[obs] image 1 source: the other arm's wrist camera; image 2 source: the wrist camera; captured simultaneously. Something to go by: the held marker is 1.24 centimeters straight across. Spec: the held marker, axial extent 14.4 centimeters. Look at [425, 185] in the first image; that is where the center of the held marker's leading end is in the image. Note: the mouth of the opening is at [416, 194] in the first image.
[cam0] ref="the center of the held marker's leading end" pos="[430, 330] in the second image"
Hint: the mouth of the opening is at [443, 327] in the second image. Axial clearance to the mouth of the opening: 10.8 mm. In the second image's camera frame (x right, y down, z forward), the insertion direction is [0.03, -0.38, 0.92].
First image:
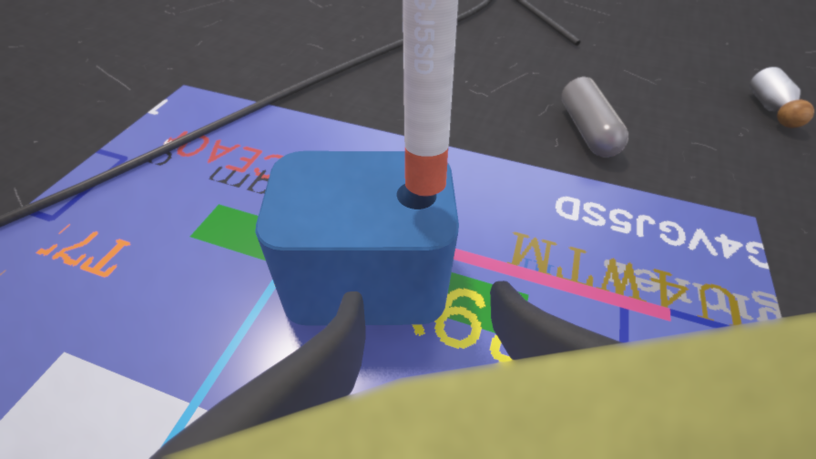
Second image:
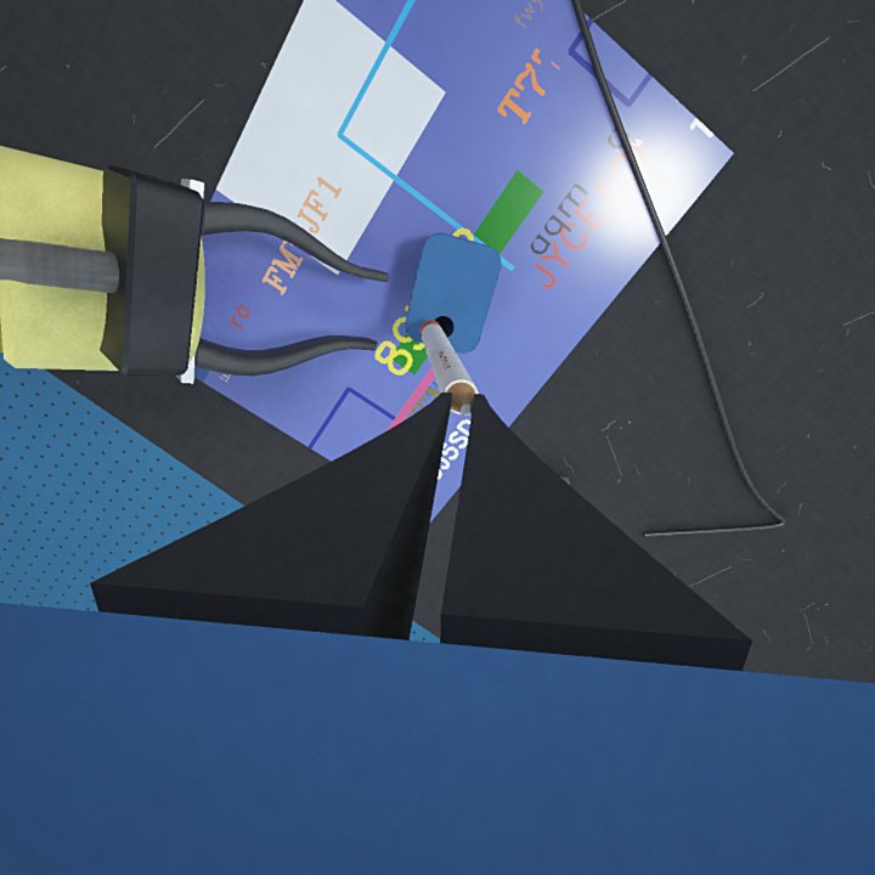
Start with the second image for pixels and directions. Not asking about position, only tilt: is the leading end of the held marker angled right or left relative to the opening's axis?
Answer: Left
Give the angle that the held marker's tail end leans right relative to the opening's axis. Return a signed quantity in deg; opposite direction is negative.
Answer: +7
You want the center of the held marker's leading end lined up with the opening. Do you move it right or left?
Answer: Right
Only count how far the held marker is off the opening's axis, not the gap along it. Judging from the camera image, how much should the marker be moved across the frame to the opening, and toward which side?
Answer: 7 mm toward the right
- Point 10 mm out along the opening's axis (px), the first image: [418, 172]
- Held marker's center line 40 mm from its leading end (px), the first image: [429, 52]
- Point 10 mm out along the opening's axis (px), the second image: [442, 330]
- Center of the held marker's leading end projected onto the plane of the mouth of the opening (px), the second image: [431, 327]
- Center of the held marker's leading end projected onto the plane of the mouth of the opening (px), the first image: [423, 210]
